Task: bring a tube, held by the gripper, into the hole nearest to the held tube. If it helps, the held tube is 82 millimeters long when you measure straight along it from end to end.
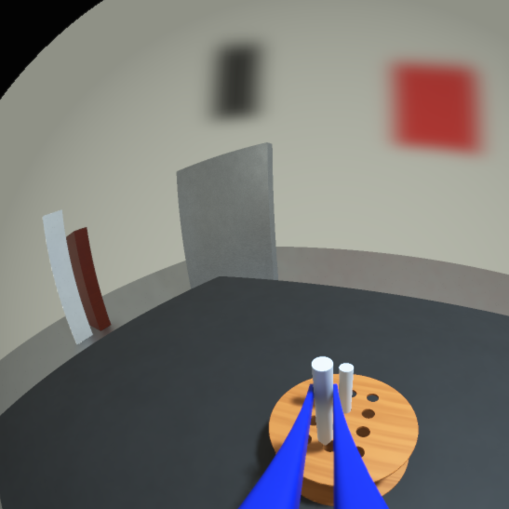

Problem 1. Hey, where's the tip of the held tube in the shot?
(325, 443)
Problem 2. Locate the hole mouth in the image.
(330, 445)
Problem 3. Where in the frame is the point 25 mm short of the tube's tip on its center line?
(324, 425)
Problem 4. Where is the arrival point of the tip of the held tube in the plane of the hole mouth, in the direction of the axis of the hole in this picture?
(325, 446)
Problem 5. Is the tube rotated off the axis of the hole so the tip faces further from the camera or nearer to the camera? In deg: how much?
6.8° further
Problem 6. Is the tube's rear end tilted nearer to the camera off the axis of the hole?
yes
